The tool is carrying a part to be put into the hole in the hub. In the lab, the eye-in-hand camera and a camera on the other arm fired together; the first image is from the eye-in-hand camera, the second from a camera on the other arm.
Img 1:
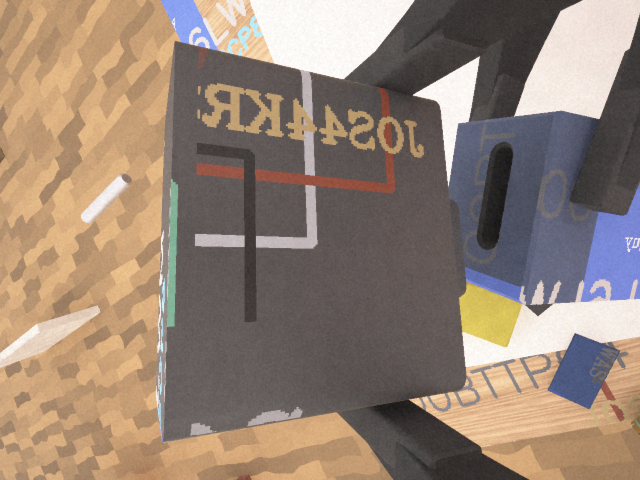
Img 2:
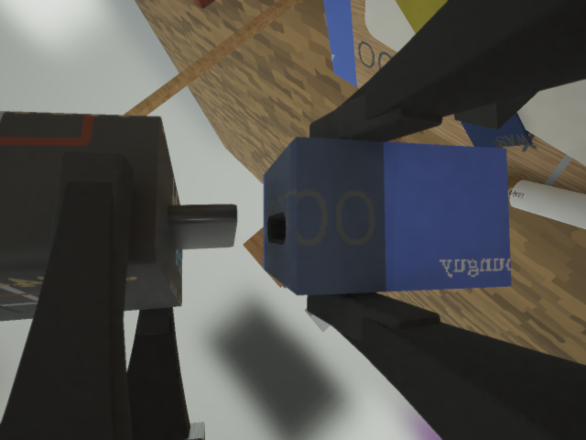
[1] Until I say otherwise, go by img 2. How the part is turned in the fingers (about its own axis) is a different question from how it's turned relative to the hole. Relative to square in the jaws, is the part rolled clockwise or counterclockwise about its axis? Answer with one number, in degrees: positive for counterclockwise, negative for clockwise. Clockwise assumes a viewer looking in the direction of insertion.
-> 9
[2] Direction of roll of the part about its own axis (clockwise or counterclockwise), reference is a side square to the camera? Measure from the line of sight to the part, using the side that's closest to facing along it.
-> counterclockwise
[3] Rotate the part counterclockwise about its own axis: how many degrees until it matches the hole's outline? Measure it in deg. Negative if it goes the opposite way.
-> -20
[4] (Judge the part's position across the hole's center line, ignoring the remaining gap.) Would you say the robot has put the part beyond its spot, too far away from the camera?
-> Yes
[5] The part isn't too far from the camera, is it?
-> Yes, it is.
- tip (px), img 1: (455, 247)
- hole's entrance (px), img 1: (494, 196)
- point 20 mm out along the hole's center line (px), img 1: (428, 190)
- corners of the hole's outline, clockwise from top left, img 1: (493, 146), (511, 146), (494, 247), (477, 243)
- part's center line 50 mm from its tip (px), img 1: (257, 242)
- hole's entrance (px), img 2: (275, 228)
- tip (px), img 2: (235, 227)
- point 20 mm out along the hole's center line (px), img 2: (191, 229)
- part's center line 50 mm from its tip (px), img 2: (31, 234)
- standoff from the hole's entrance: 9.2 mm
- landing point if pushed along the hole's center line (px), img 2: (267, 227)
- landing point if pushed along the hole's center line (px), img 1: (483, 248)
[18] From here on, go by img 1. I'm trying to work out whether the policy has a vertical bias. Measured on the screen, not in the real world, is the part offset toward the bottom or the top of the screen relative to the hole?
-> Bottom
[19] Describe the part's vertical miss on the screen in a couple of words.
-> Too far down
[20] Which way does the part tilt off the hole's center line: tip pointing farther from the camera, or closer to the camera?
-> farther
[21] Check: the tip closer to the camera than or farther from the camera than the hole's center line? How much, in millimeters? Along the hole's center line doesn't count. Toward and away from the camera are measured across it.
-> farther, 2.0 mm
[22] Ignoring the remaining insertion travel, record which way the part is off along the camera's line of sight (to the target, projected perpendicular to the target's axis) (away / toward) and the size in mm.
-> Away, 2.0 mm
